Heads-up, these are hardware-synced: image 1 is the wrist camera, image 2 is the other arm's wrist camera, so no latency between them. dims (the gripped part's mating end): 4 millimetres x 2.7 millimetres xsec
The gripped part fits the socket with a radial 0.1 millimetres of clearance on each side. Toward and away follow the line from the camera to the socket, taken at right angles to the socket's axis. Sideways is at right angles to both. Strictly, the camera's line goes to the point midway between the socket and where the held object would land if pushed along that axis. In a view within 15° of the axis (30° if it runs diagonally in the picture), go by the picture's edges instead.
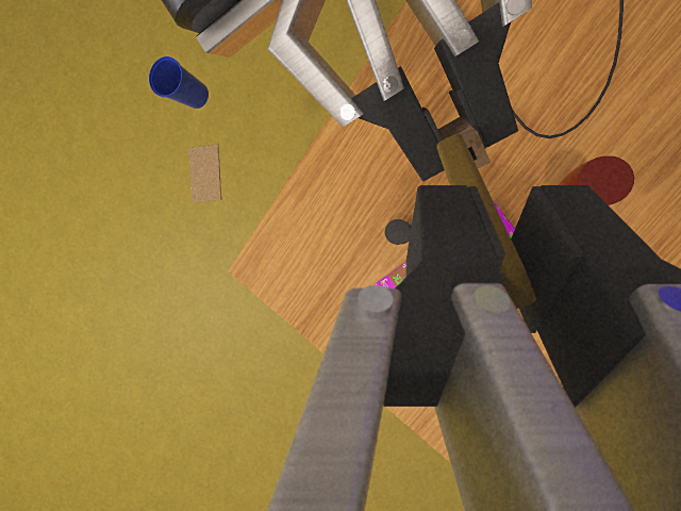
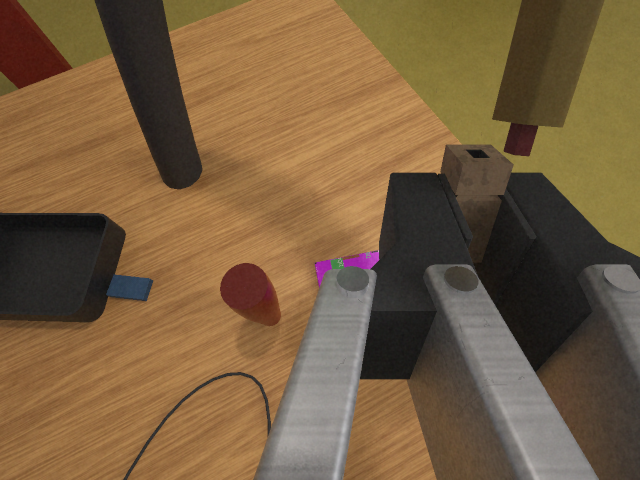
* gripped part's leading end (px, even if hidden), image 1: [451, 145]
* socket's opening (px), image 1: [469, 155]
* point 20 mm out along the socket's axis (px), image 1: [487, 178]
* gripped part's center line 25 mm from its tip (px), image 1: [471, 194]
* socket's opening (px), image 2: [477, 153]
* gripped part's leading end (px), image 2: [515, 154]
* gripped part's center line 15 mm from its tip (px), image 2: [543, 58]
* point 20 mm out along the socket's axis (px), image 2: [509, 35]
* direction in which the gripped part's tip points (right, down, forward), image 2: [-0.08, 0.92, 0.38]
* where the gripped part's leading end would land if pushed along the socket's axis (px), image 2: [511, 167]
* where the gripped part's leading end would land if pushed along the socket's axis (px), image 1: [449, 143]

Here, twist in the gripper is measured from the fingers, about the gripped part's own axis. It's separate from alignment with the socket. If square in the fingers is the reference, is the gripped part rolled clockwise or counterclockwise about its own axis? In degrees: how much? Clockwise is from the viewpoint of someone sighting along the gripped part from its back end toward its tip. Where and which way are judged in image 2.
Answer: 31° counterclockwise

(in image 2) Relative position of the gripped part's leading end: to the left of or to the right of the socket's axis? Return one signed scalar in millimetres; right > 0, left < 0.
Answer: 6

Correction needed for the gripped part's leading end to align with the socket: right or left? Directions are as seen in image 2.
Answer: left

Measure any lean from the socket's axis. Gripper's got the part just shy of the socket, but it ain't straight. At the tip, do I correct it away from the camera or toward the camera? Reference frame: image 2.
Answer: Away

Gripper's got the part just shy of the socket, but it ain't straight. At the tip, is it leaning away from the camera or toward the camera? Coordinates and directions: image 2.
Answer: Toward

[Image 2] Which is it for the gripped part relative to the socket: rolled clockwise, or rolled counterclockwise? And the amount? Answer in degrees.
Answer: 1° clockwise

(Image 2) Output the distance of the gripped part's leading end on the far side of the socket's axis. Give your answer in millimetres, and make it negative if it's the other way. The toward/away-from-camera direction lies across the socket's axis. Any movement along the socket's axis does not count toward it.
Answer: -4

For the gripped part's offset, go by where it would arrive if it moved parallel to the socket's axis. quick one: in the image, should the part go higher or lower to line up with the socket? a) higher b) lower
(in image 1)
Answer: b

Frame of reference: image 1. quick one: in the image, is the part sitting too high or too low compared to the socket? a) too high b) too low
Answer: a

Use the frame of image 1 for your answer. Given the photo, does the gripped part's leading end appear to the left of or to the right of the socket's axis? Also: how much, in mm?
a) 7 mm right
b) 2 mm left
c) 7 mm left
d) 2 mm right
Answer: c

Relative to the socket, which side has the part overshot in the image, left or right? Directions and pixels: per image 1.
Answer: Left
